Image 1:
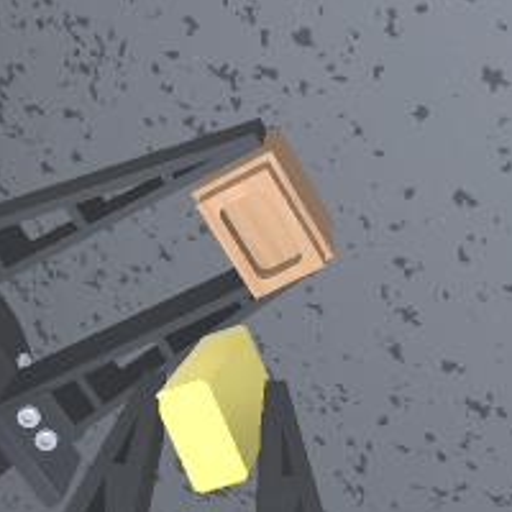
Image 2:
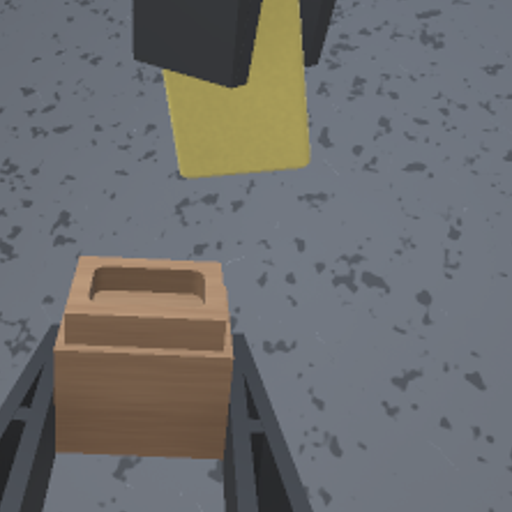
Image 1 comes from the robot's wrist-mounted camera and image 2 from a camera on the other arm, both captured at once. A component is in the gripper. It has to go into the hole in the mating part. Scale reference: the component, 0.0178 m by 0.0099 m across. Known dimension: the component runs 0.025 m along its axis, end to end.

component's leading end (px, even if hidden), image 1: [241, 371]
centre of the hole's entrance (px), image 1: [260, 235]
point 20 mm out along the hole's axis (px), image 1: [252, 277]
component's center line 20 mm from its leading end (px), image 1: [208, 424]
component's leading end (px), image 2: [245, 159]
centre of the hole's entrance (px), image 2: [148, 285]
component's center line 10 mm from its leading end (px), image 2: [237, 93]
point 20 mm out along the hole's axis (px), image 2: [152, 177]
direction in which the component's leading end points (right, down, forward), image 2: [0.15, 0.89, 0.44]
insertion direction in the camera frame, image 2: [-0.05, 0.92, 0.38]
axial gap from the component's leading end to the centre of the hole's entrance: 27.7 mm
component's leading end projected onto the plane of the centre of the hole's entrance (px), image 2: [229, 323]
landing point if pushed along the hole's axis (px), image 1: [254, 301]
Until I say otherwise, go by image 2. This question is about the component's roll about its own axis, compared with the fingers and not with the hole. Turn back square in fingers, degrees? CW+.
+29.0°
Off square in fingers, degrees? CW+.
-29.0°
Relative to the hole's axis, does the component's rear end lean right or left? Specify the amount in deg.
left, 11.4°
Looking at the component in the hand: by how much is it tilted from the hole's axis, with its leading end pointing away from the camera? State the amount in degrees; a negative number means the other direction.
4.5
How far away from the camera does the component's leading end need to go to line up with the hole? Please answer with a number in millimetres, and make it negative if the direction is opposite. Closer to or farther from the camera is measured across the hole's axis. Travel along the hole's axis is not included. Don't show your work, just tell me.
8.8
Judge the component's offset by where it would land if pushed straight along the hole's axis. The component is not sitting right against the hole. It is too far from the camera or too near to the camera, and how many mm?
Too near to the camera, by 8.8 mm.
